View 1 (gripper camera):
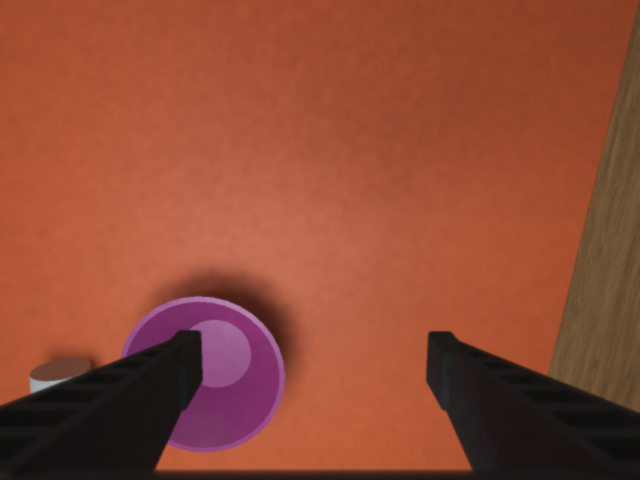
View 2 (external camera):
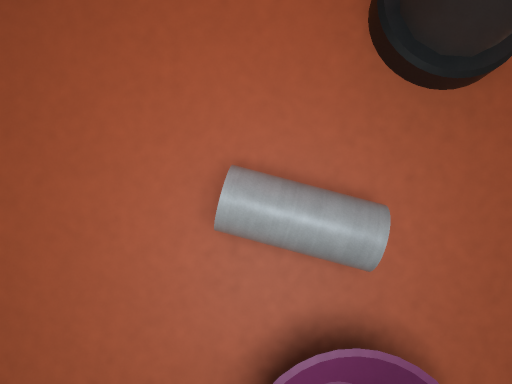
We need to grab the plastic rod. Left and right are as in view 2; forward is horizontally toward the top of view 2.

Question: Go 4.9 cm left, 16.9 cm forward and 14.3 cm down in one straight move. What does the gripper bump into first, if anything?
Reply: The plastic rod
